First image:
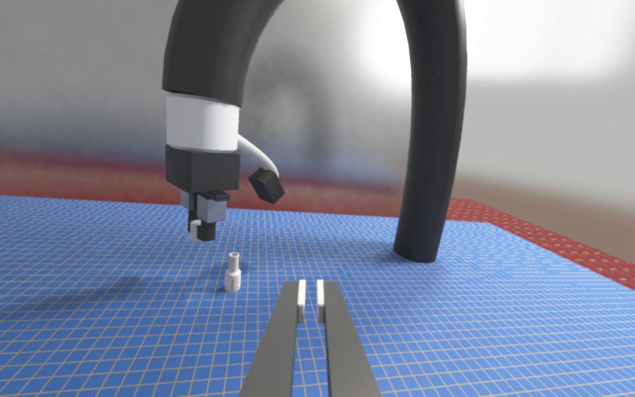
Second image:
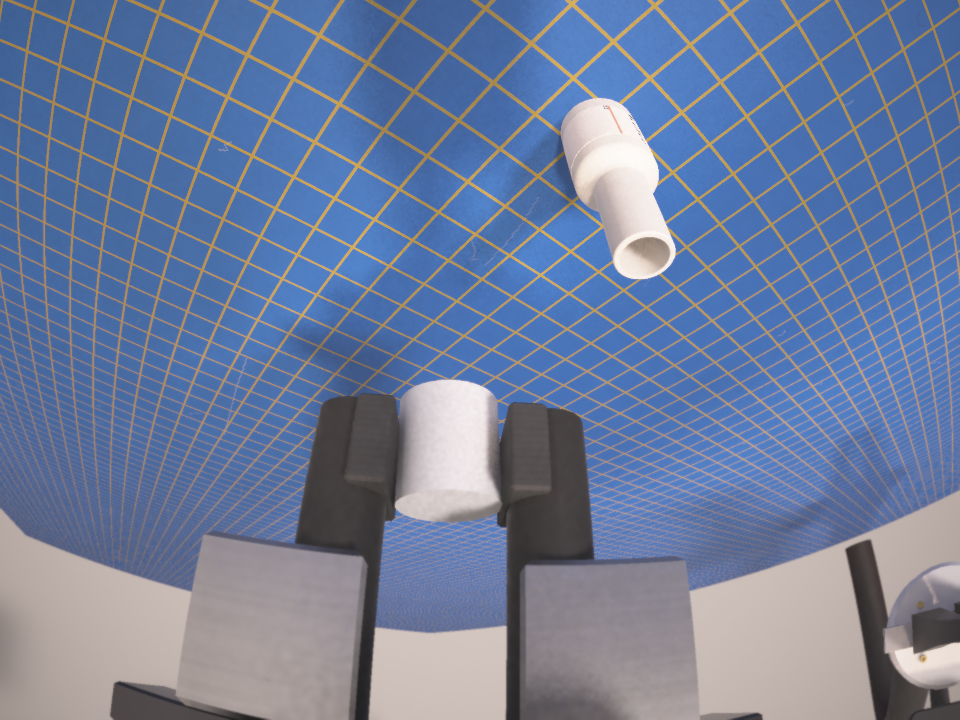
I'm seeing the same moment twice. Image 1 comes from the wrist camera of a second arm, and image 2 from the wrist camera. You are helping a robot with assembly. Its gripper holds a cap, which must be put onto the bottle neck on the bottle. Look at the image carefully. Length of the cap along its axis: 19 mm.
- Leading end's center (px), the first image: (199, 238)
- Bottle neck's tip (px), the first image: (234, 254)
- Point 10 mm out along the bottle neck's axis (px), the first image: (234, 246)
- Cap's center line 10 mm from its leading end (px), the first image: (199, 230)
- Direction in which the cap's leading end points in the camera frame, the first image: [-0.13, 0.95, 0.29]
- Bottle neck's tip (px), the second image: (644, 257)
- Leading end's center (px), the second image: (448, 404)
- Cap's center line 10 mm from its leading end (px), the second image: (448, 457)
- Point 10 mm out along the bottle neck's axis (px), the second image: (659, 303)
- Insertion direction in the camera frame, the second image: [0.00, -0.81, 0.59]
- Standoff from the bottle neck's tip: 13 mm
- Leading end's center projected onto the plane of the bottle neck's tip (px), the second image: (450, 345)
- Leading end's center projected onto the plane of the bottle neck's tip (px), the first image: (199, 249)

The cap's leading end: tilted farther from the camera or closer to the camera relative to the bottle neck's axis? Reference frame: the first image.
Farther

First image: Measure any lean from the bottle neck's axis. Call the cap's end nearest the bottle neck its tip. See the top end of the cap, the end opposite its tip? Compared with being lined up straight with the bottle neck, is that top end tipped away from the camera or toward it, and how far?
Toward the camera, 2 degrees.

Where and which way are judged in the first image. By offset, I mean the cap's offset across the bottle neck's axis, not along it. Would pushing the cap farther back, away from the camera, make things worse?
Yes

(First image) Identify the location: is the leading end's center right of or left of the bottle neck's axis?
Left

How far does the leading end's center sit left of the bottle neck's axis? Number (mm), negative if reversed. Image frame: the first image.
36

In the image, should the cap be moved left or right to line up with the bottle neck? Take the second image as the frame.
Right

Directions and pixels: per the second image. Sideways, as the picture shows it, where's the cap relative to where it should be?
Too far left

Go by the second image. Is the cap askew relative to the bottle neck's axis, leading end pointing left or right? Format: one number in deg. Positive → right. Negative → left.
-1

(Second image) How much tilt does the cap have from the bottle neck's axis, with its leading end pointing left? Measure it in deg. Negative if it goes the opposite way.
1
